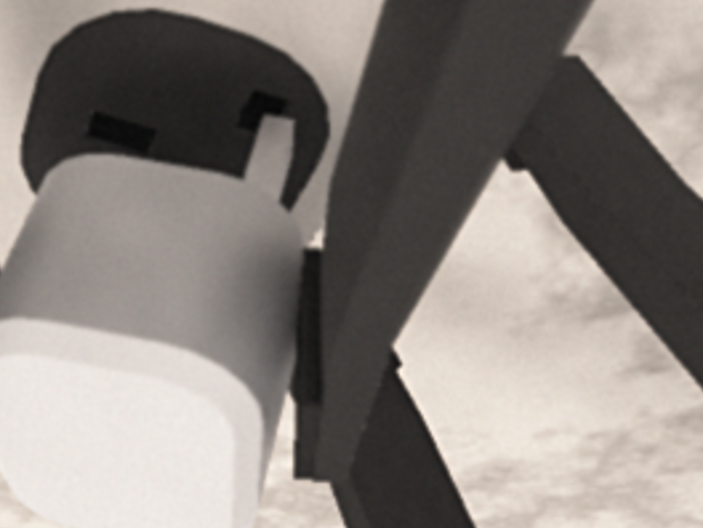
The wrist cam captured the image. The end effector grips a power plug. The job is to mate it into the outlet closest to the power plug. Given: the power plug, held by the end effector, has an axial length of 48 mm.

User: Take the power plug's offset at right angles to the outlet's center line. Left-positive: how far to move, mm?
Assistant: 5.9 mm
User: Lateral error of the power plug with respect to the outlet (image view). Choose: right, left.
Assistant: Right
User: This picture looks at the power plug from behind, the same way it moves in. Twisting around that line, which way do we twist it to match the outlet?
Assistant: Clockwise.
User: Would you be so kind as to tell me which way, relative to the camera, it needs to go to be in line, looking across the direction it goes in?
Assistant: Toward the camera
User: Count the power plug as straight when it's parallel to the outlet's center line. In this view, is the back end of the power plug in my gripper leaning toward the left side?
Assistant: Yes
